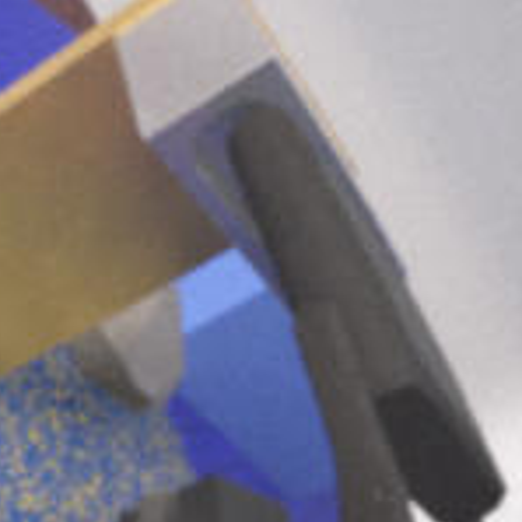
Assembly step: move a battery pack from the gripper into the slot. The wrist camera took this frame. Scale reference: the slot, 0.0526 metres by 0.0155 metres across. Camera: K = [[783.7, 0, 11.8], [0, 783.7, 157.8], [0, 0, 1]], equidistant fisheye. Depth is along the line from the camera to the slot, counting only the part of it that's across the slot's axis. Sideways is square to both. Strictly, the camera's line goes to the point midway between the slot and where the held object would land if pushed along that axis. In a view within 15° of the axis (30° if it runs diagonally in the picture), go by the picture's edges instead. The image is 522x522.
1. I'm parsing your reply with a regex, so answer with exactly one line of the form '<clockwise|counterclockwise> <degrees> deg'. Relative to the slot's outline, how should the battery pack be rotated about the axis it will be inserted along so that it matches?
clockwise 3 deg

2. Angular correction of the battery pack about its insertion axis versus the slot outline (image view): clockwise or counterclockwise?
clockwise

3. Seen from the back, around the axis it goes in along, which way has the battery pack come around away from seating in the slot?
Counterclockwise

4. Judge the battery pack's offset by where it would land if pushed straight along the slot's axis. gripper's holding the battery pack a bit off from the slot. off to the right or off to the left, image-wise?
to the right

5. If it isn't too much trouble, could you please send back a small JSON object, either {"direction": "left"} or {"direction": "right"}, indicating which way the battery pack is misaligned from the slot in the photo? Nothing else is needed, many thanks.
{"direction": "right"}

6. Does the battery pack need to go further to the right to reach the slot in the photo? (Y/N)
N
